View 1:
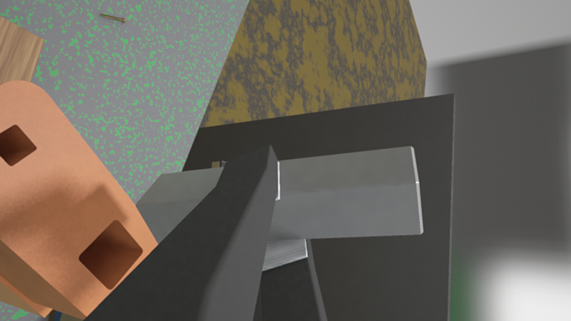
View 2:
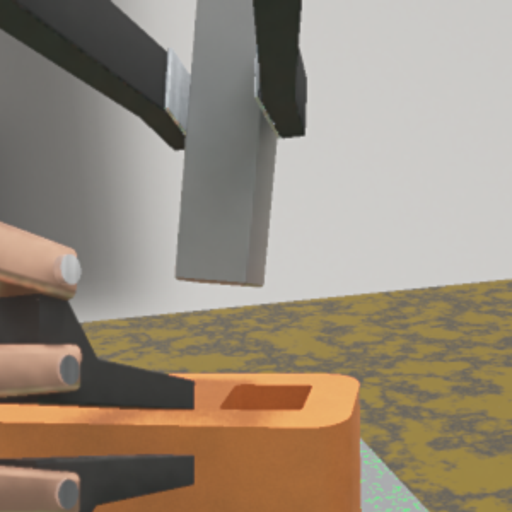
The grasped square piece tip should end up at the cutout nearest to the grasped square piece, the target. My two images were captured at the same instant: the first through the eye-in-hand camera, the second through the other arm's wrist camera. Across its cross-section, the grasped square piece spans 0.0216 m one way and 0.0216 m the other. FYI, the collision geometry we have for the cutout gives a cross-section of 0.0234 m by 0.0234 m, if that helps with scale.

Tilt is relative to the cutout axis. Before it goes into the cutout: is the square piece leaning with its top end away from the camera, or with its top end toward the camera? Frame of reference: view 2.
away
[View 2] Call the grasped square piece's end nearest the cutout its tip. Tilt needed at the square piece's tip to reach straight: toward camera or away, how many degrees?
Away, 11°
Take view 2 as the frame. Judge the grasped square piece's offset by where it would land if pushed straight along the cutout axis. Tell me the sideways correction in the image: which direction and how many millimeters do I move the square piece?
Right, 11.6 mm
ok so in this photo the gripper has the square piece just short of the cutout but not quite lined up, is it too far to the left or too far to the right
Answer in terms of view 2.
too far to the left
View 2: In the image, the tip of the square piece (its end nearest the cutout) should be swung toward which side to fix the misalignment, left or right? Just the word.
right
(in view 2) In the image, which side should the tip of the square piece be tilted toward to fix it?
Right
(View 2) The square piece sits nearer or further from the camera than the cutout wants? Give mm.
Further, 18.0 mm.
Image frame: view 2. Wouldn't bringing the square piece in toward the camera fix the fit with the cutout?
Yes
